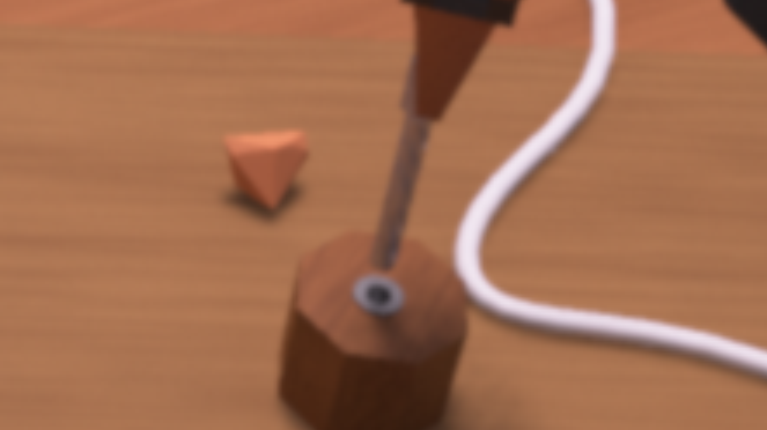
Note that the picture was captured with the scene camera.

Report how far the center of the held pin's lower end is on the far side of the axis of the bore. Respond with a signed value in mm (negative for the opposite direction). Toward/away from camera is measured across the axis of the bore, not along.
-1.3
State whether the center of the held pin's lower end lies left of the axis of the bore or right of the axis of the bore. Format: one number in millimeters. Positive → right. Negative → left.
-1.1
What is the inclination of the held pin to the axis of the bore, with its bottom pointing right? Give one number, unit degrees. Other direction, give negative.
0
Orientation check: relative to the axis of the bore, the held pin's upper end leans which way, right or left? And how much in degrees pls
0°
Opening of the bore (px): (378, 294)
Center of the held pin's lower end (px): (382, 262)
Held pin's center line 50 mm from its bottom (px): (417, 124)
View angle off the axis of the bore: 44°
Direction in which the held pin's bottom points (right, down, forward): [-0.04, 0.74, 0.67]
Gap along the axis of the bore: 13.2 mm
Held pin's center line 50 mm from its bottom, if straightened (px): (418, 122)
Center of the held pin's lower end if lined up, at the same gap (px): (387, 259)
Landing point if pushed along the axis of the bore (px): (373, 296)
